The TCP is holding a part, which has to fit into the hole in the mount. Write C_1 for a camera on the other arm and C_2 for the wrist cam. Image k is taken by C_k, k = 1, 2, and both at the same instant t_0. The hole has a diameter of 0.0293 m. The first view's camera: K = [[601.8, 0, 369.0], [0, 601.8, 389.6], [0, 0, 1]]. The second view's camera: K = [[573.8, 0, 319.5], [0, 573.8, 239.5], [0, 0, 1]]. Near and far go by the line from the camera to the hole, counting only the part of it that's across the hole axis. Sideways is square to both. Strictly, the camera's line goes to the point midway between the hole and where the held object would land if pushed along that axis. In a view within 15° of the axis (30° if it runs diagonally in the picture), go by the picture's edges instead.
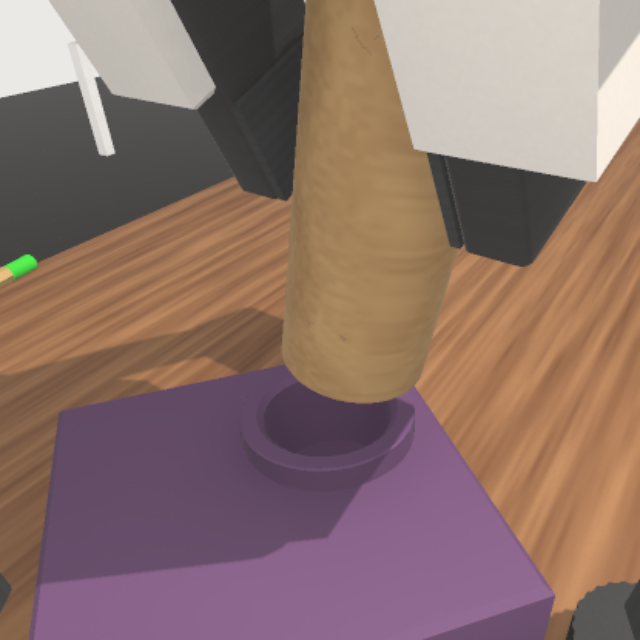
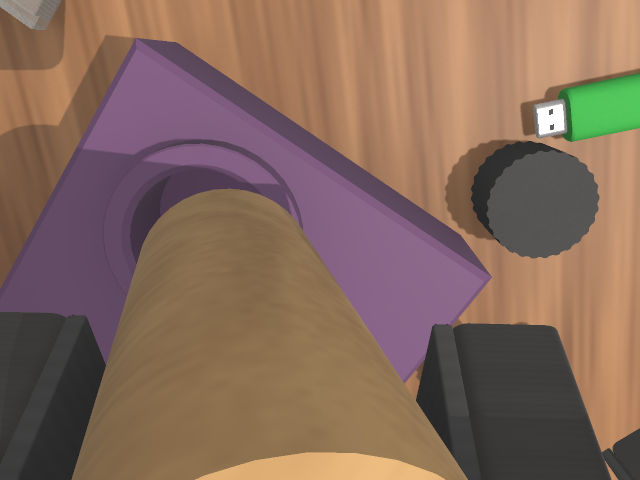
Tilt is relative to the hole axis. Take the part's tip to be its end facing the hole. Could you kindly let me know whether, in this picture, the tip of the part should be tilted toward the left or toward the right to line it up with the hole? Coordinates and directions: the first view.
The tip should be tilted toward the right.
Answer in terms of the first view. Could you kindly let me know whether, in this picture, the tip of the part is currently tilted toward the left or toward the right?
The tip is tilted toward the left.
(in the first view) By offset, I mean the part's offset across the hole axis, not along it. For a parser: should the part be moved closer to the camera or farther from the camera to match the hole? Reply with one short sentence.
It should be moved farther from the camera.
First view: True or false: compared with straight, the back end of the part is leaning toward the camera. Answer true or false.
true
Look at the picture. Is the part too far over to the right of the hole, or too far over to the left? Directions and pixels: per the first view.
right
